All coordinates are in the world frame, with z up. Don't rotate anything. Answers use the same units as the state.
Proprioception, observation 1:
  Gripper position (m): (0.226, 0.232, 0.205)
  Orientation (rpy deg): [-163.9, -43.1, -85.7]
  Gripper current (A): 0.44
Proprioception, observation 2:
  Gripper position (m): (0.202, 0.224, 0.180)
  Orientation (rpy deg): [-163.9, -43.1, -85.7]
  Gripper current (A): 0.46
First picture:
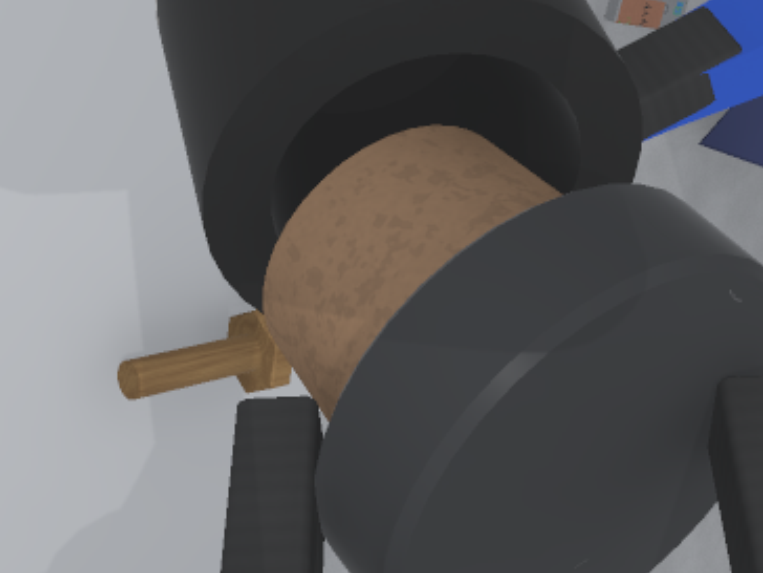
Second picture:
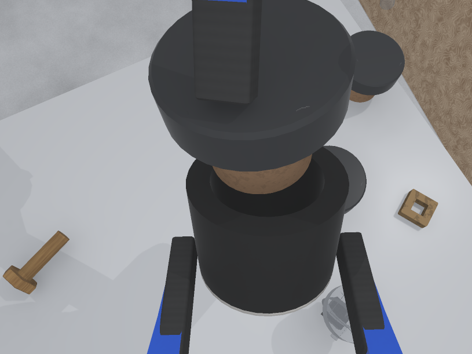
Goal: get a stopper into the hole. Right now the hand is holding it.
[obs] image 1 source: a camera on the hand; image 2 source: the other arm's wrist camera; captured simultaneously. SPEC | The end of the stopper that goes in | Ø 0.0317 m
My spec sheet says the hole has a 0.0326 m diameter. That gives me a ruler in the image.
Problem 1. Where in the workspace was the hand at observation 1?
(0.226, 0.232, 0.205)

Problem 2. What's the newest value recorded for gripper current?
0.46 A
